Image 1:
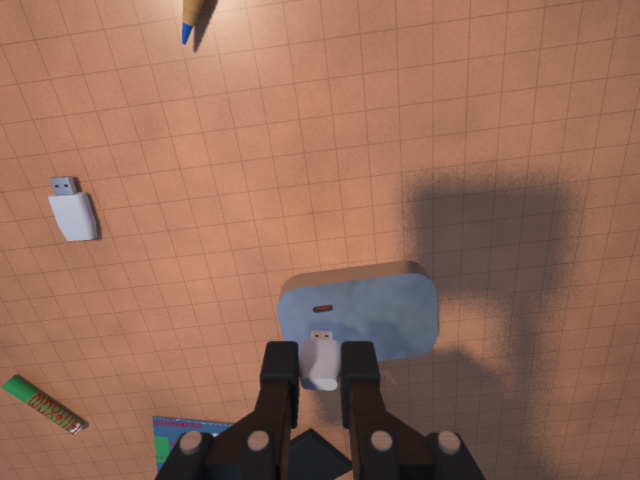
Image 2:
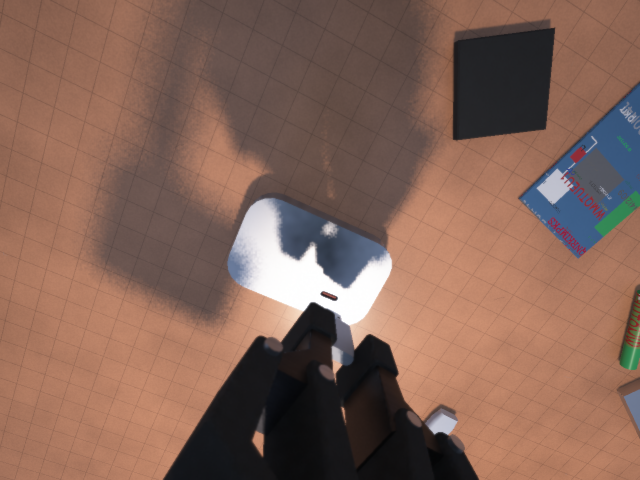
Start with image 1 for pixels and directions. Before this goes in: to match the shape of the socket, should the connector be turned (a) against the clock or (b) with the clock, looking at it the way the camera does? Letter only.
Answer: a

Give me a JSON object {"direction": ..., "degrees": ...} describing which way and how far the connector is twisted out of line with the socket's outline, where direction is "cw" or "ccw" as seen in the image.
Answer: {"direction": "cw", "degrees": 8}

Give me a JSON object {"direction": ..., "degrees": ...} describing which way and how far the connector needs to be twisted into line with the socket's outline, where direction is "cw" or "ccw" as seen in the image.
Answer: {"direction": "ccw", "degrees": 8}

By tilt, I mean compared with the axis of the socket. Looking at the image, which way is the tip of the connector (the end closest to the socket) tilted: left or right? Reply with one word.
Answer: right

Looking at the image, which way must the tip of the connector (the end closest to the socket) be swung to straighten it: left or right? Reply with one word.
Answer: left

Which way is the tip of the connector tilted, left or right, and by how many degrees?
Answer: Right, 2 degrees
